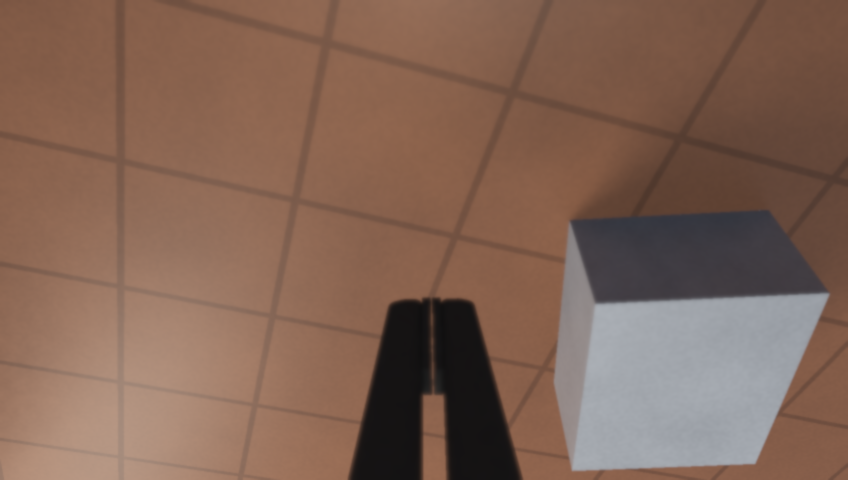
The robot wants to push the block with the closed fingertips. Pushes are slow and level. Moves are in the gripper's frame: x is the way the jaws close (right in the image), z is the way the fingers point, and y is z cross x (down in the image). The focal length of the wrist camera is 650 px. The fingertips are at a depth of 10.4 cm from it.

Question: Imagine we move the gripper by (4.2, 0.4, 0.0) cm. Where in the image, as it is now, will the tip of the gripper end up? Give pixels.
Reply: (686, 321)

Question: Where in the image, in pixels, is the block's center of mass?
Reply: (665, 346)

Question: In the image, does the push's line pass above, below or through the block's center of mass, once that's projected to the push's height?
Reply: Above it

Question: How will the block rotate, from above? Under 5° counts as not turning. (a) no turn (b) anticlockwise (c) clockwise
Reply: c

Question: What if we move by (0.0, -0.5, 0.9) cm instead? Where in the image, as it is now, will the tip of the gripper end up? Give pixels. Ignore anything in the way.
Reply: (430, 249)

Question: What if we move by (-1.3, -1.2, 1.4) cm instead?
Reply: (350, 200)

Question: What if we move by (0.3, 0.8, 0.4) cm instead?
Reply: (448, 327)

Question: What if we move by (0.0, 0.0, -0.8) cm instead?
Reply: (432, 346)
